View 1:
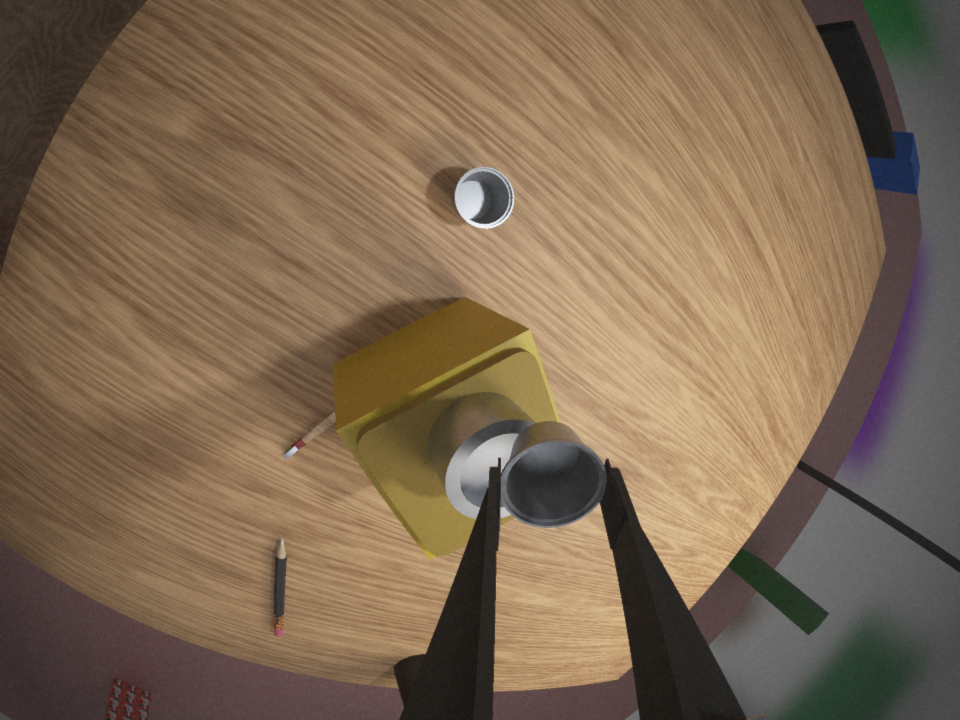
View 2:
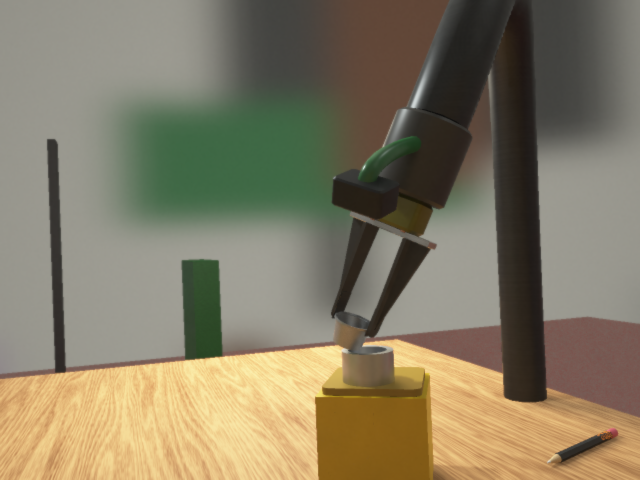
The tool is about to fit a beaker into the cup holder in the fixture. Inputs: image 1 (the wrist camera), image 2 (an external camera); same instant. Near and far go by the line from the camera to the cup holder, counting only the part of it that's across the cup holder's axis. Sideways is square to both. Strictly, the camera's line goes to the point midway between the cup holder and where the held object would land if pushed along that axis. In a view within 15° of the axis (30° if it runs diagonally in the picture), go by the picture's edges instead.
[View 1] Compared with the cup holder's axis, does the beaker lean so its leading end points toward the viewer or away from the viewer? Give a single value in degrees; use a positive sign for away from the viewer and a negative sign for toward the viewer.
14
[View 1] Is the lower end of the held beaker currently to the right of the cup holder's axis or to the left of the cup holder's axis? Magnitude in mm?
19.5 mm right
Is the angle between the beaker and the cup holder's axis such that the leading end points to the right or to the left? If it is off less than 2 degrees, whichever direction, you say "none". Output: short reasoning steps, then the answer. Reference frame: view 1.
Leading end at (546, 451)
20 mm back along its center line: (552, 480)
If it were straight, that would be at (572, 477)
The difference has a component of 17.1 px to the left
At about 2.72 px/mm, that's 17.1 / 2.72 = 6.3 mm
Its back end leans asin(6.3 / 20) = 18° that way, so its leading end points to the right
=> right
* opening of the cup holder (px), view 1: (502, 473)
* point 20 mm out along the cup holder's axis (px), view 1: (523, 500)
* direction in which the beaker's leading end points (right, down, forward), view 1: [0.04, -0.34, 0.94]
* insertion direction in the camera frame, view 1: [-0.35, -0.32, 0.88]
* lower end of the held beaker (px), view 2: (347, 343)
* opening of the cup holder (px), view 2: (367, 349)
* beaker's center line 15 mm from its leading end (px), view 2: (351, 329)
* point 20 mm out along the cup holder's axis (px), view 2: (366, 329)
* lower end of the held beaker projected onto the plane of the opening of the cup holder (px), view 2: (347, 350)
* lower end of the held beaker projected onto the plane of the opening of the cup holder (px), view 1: (538, 443)
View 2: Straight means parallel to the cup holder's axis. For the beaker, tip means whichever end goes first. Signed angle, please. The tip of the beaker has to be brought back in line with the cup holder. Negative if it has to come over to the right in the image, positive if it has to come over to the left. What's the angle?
-19°
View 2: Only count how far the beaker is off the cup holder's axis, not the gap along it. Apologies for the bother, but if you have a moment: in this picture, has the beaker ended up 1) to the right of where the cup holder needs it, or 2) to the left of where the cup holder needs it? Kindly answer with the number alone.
2
